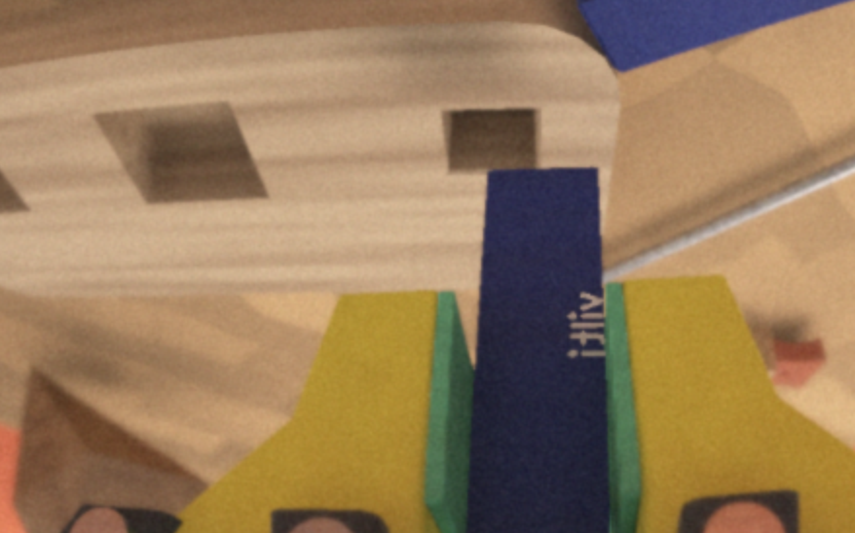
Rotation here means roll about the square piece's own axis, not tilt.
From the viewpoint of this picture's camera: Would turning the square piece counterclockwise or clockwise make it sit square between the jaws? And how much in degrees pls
0 degrees
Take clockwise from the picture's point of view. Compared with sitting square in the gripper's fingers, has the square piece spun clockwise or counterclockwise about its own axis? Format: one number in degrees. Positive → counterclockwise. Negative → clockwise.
0
